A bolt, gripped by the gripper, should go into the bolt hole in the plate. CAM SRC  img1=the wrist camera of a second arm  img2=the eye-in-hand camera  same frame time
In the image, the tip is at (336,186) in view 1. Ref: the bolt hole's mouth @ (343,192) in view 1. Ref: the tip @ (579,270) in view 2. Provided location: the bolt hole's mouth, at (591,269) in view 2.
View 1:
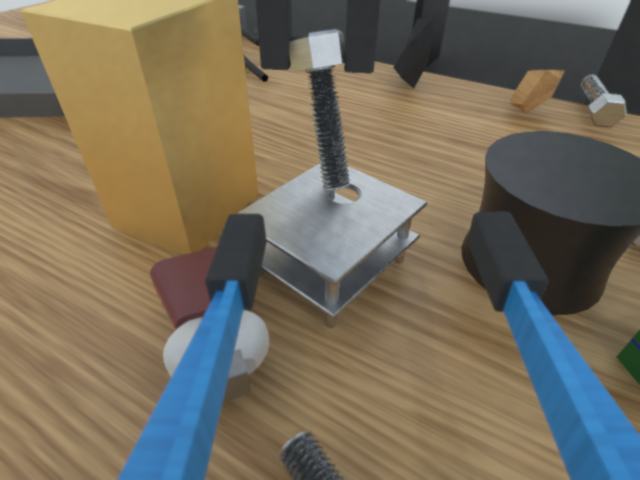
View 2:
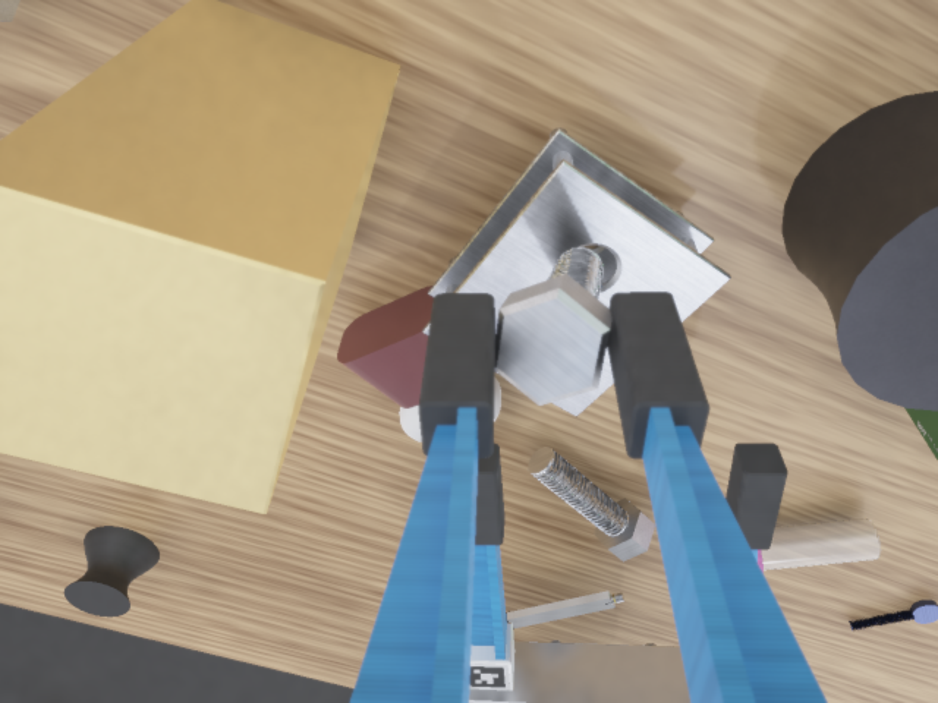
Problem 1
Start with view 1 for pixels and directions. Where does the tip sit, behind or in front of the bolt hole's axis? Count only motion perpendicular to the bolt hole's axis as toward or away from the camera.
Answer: behind
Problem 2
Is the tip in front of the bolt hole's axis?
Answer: no
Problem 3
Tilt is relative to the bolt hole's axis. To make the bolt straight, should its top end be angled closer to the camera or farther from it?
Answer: It should be angled closer to the camera.
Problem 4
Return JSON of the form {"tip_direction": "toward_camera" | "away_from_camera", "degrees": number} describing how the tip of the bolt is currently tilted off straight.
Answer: {"tip_direction": "toward_camera", "degrees": 19.4}
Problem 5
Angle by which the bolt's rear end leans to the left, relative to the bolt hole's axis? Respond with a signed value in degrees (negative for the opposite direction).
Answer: 10.4
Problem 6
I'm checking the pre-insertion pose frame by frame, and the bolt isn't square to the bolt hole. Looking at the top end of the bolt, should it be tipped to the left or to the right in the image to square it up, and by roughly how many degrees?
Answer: To the right, about 10.4°
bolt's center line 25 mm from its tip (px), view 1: (328,125)
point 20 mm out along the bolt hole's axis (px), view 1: (346,150)
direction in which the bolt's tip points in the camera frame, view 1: [0.15, 0.91, 0.37]
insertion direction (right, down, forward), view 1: [0.00, 0.74, 0.67]
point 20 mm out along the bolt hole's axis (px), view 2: (599,318)
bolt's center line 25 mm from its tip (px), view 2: (568,298)
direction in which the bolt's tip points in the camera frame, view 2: [0.24, -0.33, 0.91]
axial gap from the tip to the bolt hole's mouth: 2 mm
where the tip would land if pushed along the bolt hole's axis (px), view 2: (578,265)
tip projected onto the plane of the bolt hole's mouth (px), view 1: (336,190)
